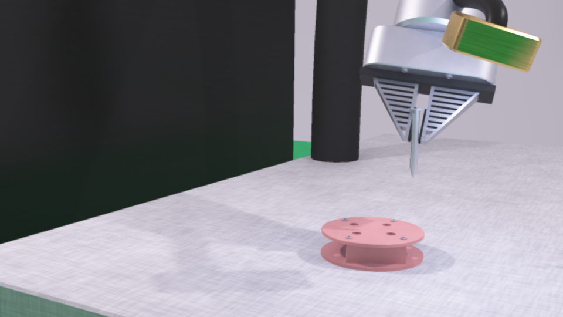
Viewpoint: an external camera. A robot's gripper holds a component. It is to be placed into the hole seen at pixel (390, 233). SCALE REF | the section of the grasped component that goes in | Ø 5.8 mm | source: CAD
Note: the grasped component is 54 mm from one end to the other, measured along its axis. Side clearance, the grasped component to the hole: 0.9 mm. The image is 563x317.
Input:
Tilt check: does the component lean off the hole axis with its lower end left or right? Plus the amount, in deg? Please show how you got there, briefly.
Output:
Lower end at [412, 178]
50 mm back along its center line: [416, 113]
If it were straight, that would be at [415, 113]
The difference has a component of 0.5 px right
At about 1.34 px/mm, that's 0.5 / 1.34 = 0.4 mm
Its top leans asin(0.4 / 50) = 0° that way
=> 0 degrees

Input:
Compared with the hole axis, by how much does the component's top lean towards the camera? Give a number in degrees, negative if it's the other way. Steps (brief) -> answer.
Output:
If it were straight, the component would be seen about 79° from end-on
It's seen about 82° from end-on
Its top leans 82 - 79 = 3° away from the camera, so its lower end points towards the camera
=> -3

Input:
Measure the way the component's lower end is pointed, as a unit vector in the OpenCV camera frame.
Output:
[-0.03, 0.99, 0.11]

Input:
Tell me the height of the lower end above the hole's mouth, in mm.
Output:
43.6 mm

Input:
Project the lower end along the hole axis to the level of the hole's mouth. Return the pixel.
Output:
[410, 232]
